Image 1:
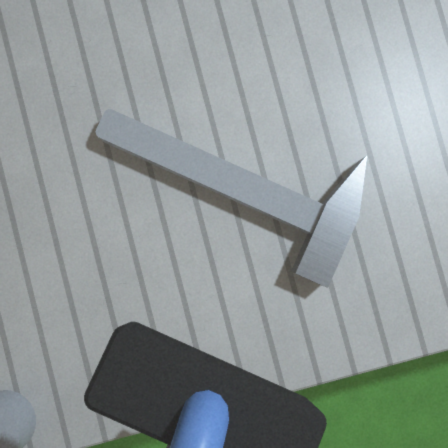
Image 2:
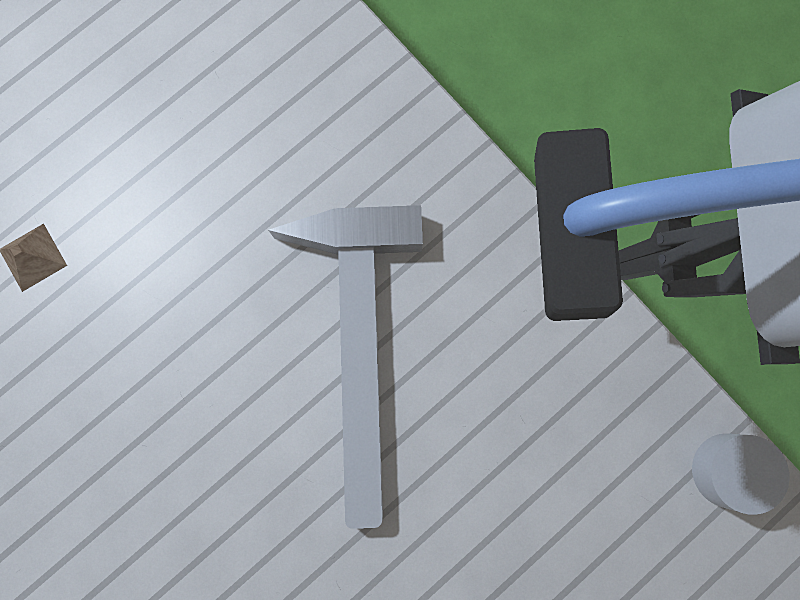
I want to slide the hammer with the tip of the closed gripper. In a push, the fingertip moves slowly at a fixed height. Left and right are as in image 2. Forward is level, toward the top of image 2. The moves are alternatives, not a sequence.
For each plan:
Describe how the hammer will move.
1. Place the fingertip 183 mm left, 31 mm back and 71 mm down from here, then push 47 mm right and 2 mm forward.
It slides, and turns counterclockwise by about 30° (seen from above).
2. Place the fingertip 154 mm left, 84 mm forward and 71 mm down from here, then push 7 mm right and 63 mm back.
It slides along with almost no turn.
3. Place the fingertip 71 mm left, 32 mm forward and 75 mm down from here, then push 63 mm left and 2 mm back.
It slides along with almost no turn.
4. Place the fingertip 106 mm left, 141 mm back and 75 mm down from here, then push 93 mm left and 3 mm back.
It slides, and turns clockwise by about 25° (seen from above).
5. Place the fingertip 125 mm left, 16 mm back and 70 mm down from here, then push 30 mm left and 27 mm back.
It slides, and turns clockwise by about 20° (seen from above).
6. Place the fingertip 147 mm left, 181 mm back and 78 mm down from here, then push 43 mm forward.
It slides along with almost no turn.
